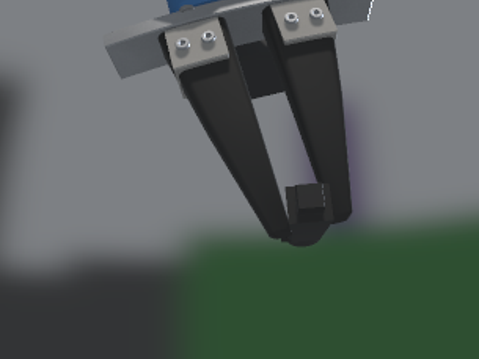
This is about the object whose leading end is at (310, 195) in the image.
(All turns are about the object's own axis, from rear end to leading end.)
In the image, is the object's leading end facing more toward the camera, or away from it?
toward
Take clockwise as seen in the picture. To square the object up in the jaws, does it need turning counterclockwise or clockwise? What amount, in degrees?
counterclockwise, 11°
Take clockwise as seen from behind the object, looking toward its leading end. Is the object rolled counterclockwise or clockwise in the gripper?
counterclockwise
